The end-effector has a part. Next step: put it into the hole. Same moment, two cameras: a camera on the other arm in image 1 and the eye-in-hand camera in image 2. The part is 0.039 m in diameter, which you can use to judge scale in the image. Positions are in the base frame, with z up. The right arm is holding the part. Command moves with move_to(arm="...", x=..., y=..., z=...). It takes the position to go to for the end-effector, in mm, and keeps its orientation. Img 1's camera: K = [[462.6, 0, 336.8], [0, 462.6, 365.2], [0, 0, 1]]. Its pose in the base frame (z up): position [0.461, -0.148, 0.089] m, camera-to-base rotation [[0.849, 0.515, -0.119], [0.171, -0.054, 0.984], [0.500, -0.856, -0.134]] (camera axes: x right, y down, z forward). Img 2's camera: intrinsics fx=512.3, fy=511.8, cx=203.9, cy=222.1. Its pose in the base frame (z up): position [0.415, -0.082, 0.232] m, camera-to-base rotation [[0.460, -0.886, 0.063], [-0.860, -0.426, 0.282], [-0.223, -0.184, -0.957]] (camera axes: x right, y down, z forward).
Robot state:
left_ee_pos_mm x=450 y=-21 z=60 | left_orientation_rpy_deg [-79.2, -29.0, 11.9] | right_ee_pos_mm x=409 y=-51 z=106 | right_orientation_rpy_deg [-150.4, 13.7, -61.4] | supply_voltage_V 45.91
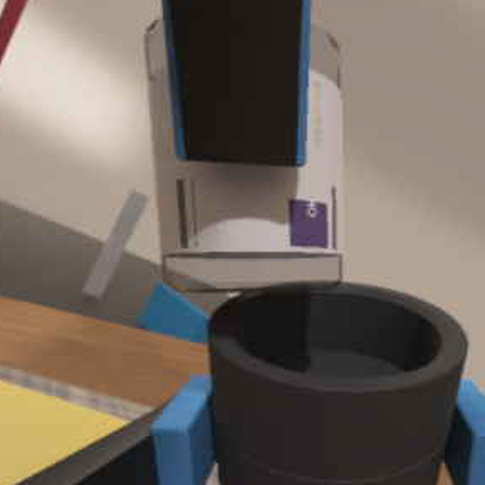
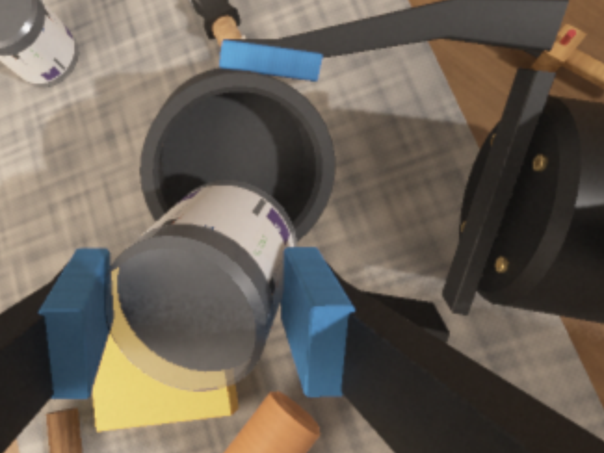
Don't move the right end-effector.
move_to(arm="right", x=409, y=-51, z=106)

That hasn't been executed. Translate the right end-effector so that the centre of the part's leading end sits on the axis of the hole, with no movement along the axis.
move_to(arm="right", x=425, y=-46, z=115)
